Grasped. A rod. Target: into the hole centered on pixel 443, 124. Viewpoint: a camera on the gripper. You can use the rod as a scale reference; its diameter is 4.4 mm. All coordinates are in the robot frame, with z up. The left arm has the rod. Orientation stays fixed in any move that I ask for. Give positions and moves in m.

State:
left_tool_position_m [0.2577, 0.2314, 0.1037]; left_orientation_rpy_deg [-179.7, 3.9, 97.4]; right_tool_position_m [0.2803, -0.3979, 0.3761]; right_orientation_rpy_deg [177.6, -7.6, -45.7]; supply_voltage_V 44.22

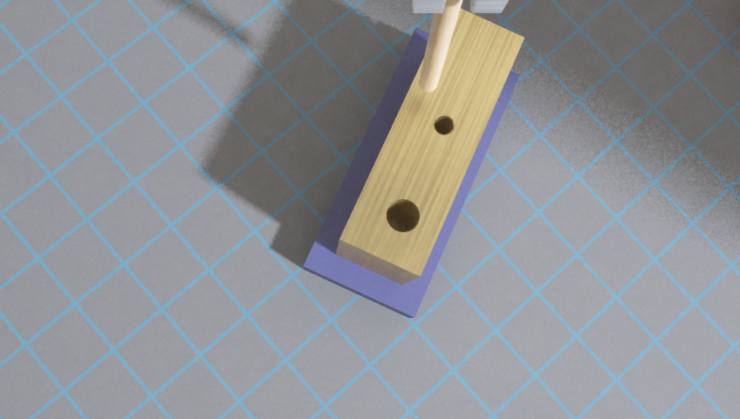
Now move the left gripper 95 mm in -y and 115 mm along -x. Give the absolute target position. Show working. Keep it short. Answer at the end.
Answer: Now at [0.2577, 0.2314, 0.1037]
Move by [-0.1150, -0.0950, 0.0000]
x: 0.2577 - 0.1150 = 0.1427
y: 0.2314 - 0.0950 = 0.1364
z: 0.1037 + 0.0000 = 0.1037
Answer: [0.1427, 0.1364, 0.1037]
